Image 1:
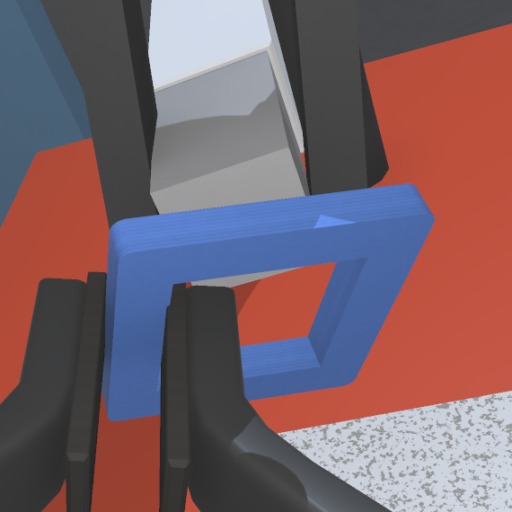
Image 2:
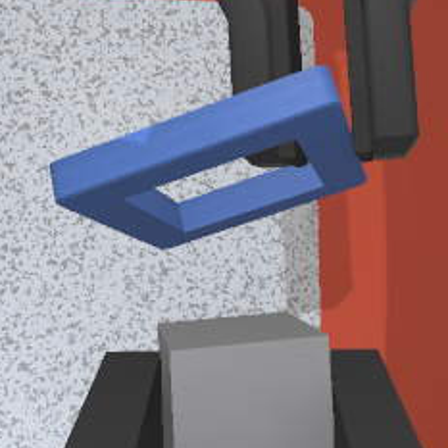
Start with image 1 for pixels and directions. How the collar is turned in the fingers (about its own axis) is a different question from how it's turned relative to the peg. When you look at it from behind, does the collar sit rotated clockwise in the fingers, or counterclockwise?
clockwise
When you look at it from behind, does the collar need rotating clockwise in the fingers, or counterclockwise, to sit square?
counterclockwise
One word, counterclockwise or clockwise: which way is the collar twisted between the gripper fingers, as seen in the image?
clockwise
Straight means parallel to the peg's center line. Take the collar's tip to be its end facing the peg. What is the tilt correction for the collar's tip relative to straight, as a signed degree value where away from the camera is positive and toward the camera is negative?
+17°
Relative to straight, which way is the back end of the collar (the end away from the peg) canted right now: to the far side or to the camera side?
Far side
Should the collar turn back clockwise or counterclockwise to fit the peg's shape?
counterclockwise
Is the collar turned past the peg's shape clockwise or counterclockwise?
clockwise
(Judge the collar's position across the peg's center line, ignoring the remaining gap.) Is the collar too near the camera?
Yes
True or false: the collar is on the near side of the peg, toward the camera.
True
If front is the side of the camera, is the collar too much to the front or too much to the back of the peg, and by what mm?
Too much to the front, 2 mm.
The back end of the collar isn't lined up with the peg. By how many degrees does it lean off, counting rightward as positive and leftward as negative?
+12°
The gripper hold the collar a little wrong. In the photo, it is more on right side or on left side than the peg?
Left side
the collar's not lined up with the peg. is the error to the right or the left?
to the left
